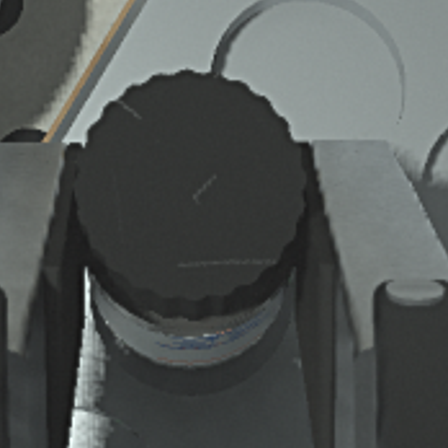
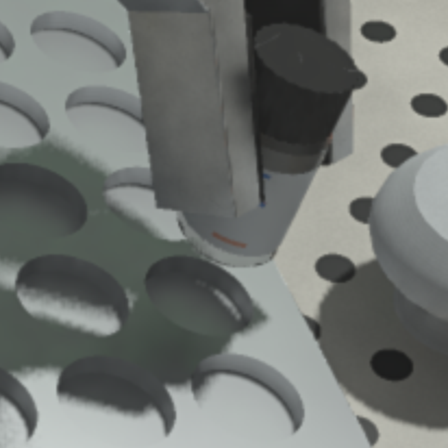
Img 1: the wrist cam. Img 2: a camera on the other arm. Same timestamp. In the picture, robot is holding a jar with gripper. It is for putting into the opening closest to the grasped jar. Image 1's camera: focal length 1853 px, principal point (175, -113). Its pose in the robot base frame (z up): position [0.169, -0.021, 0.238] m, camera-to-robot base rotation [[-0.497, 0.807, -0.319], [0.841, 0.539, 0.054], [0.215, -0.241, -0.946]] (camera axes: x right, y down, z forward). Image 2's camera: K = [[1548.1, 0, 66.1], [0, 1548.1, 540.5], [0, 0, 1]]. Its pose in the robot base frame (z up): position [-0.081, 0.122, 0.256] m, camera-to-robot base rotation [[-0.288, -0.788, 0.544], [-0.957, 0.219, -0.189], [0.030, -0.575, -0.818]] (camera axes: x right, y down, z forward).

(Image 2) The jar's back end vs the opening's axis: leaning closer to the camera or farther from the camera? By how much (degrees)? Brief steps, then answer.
Leading end at (224, 237)
30 mm back along its center line: (278, 120)
If it were straight, that would be at (278, 120)
The difference has a component of 0.3 px closer to the camera
At about 2.76 px/mm, that's 0.3 / 2.76 = 0.1 mm
Its back end leans asin(0.1 / 30) = 0° that way
So: 0 degrees
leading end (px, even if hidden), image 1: (188, 269)
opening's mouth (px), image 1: (191, 289)
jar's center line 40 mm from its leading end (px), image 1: (190, 192)
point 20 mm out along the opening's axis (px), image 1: (191, 259)
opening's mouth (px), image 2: (199, 295)
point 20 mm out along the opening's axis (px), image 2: (232, 224)
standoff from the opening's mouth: 16.1 mm
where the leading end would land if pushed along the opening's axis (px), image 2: (198, 293)
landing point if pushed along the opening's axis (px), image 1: (189, 293)
